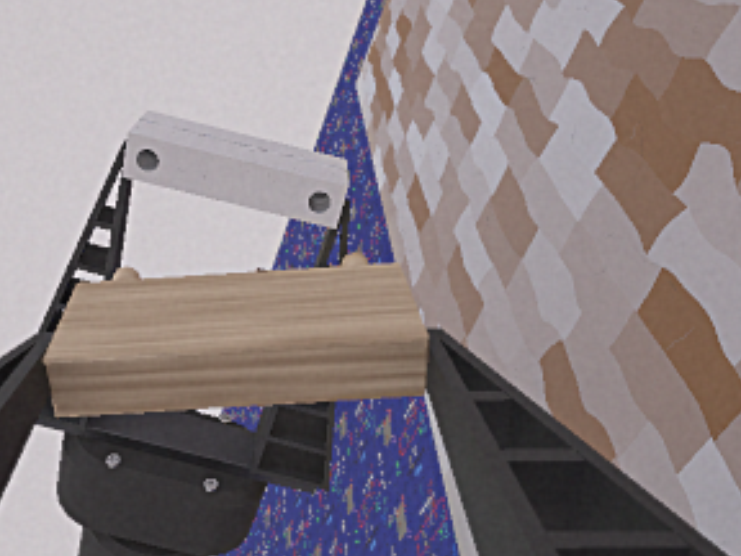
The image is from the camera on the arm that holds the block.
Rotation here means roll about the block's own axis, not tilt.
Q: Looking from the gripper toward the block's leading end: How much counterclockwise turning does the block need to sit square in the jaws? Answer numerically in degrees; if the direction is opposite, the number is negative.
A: -2
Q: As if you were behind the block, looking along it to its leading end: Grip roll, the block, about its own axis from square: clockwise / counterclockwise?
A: Counterclockwise
